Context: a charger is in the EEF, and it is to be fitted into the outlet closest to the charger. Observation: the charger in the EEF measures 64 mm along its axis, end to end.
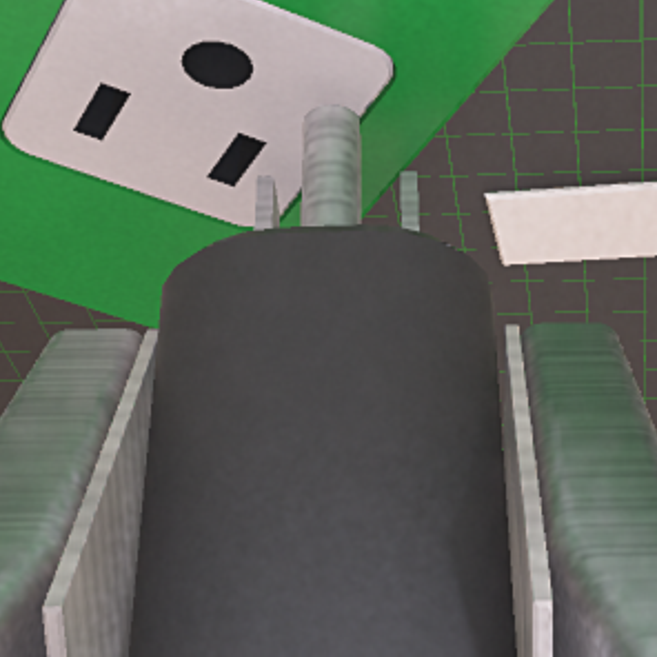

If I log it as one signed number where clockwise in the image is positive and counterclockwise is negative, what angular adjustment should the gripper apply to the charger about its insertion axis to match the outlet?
29°

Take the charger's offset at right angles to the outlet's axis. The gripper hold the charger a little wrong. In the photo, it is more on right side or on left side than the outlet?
Right side

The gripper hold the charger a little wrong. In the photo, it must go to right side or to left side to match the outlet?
Left side

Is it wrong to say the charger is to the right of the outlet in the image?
No

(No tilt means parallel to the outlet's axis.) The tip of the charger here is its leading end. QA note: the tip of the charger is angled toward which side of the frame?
Left

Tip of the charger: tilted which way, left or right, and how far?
5° to the left

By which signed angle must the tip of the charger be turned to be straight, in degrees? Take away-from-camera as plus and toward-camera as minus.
+2°

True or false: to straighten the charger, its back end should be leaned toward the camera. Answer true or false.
true

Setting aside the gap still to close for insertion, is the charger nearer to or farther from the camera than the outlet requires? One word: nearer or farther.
farther

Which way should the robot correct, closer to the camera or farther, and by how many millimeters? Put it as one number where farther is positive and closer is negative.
-3.0 mm
